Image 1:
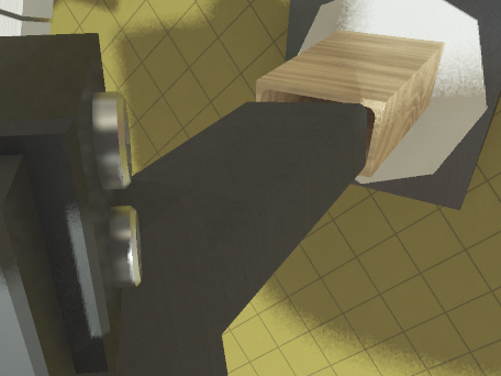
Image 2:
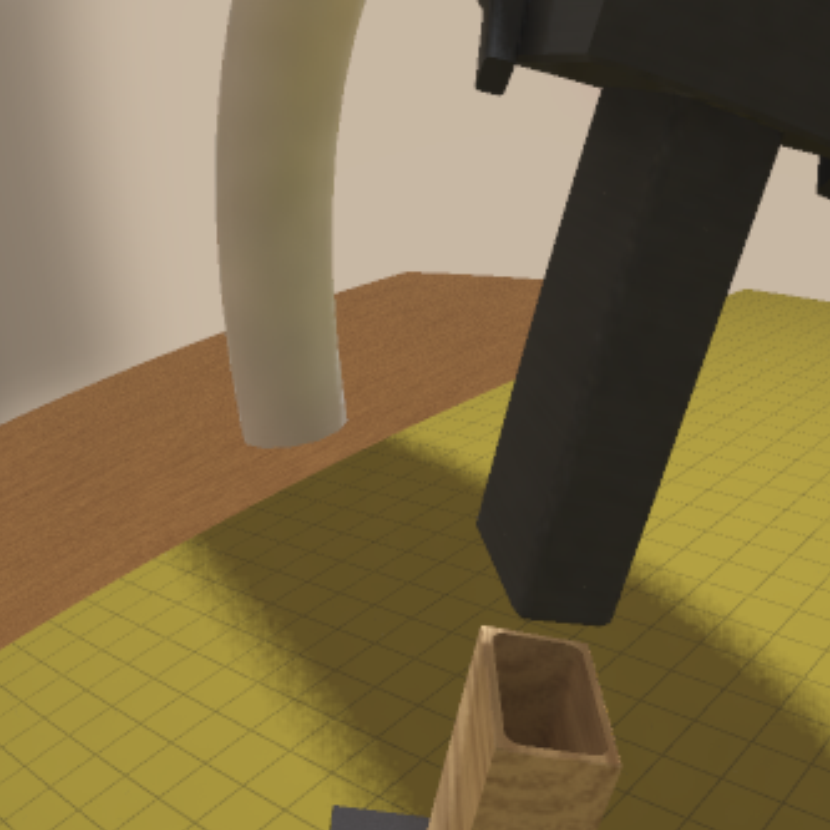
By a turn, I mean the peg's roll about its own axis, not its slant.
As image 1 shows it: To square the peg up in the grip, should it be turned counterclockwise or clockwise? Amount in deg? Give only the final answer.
Clockwise, 9 degrees

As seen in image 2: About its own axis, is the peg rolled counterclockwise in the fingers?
Yes

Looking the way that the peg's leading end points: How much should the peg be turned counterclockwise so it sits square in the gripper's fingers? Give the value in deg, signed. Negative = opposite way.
-9
